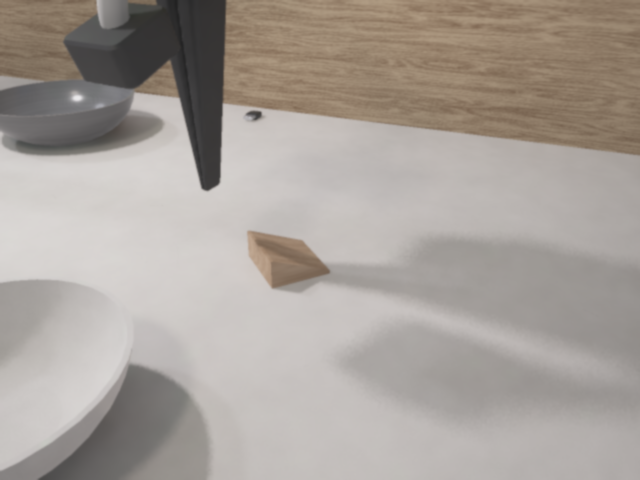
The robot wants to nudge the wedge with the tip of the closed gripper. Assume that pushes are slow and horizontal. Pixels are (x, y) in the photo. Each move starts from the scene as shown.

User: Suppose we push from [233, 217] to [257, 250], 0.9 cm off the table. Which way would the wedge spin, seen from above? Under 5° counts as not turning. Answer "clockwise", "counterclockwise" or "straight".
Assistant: counterclockwise

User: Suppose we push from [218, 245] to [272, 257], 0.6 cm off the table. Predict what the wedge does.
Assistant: It slides, and turns clockwise by about 10° (seen from above).

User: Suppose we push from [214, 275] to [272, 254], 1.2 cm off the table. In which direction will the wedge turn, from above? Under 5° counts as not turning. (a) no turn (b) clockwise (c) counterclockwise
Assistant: a
